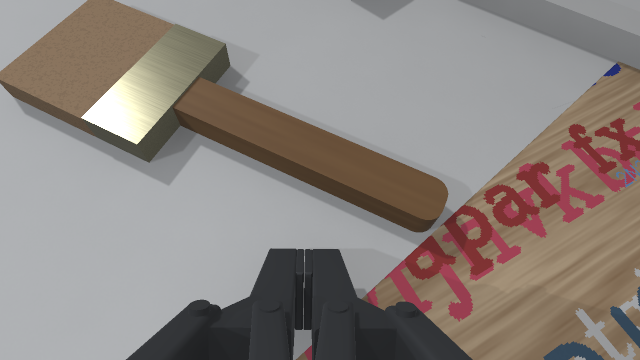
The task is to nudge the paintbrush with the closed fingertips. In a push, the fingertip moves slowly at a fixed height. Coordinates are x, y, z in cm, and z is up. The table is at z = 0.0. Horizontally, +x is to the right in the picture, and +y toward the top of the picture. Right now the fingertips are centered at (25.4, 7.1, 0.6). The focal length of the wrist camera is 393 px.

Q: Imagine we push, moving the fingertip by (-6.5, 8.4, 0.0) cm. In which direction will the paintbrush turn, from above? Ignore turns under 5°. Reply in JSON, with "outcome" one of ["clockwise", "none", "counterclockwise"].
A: {"outcome": "none"}

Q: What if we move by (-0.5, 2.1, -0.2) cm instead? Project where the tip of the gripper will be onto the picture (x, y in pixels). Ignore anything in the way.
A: (290, 218)

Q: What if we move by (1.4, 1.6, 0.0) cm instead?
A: (344, 229)

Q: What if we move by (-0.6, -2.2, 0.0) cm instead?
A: (282, 346)

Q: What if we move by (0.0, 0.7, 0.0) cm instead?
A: (304, 252)

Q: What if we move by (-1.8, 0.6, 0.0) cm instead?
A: (251, 255)
